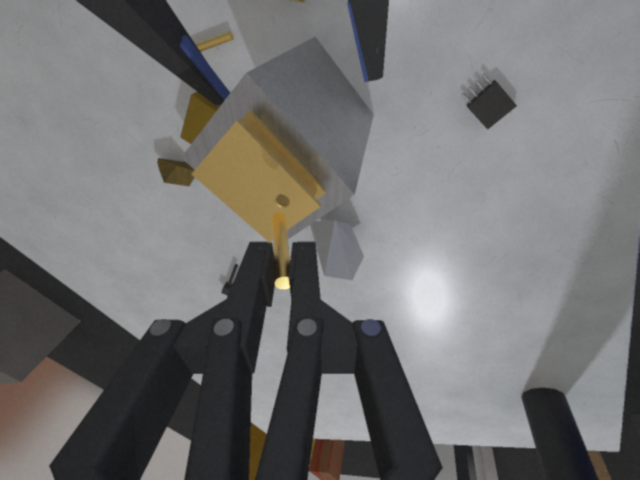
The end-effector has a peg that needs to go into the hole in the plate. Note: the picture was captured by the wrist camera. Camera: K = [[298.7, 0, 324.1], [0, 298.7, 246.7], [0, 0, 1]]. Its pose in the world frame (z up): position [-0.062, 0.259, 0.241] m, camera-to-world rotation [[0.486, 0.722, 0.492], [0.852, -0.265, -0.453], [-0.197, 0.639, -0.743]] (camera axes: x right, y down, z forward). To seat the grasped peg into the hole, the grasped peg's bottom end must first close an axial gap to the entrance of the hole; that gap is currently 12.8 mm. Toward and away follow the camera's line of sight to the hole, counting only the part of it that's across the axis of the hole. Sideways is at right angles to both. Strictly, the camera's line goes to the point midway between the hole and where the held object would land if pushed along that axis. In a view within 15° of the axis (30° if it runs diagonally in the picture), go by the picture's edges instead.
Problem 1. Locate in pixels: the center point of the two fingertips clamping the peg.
(284, 257)
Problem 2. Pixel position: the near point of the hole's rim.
(284, 196)
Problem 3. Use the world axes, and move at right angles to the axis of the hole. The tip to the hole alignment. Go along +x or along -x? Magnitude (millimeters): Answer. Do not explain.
-x, 1 mm
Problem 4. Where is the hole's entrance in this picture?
(282, 201)
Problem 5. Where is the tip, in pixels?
(279, 218)
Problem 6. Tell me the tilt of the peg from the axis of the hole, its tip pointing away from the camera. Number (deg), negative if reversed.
11
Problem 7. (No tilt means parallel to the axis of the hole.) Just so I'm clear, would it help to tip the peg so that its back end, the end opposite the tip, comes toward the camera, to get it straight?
No
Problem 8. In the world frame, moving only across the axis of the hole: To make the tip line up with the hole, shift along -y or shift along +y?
-y
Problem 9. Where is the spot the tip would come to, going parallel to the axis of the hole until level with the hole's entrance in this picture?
(288, 201)
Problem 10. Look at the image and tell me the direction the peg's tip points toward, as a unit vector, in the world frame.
[-0.15, -0.31, -0.94]
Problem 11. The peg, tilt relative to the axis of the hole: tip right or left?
left
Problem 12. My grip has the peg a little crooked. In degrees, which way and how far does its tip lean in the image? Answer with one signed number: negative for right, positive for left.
17°
